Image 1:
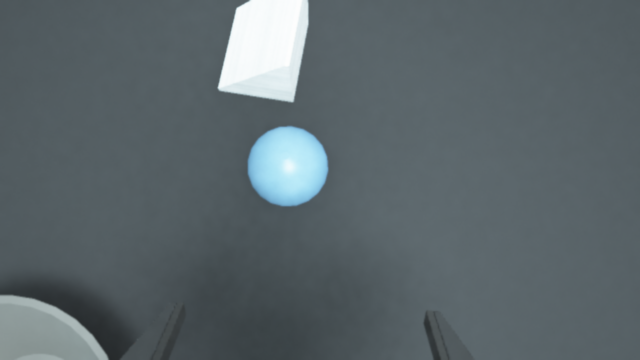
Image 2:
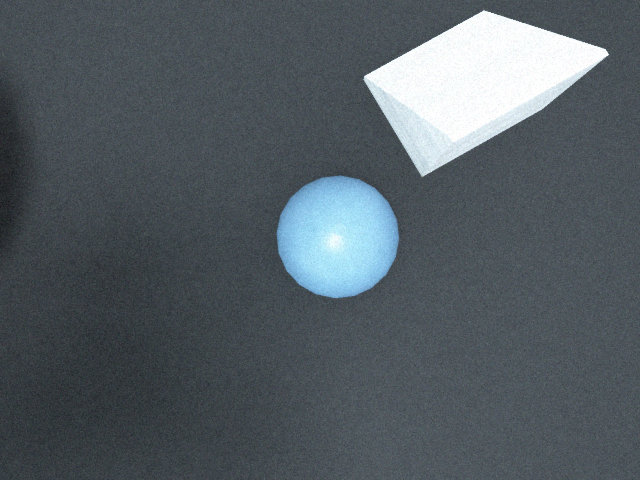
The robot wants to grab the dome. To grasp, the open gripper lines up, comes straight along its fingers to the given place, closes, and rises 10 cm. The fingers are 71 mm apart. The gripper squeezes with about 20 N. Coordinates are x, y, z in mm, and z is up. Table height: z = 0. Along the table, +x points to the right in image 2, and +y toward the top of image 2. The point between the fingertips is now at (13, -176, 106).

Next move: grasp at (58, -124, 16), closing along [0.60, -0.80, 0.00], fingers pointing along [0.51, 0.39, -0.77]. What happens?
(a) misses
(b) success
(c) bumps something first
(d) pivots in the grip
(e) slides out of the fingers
e
